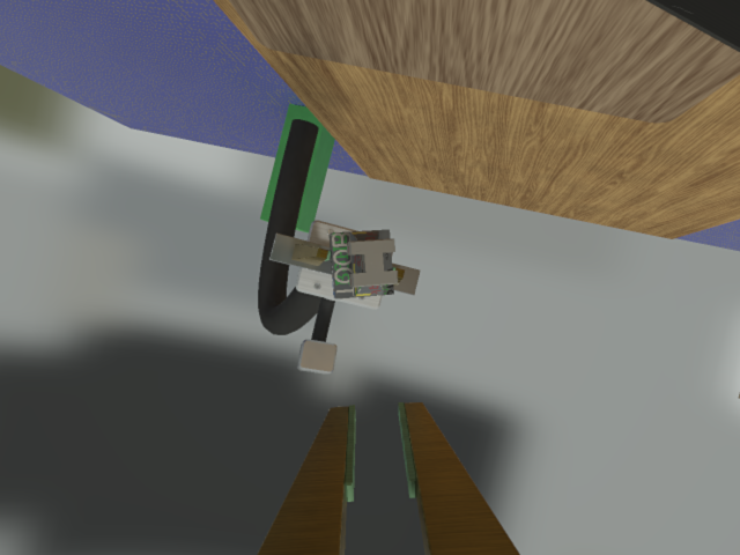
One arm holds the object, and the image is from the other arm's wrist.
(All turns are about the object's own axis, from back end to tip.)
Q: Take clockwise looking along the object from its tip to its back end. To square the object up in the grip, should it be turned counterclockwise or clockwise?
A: clockwise
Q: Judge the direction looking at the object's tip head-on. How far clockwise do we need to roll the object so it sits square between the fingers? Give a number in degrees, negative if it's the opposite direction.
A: 18
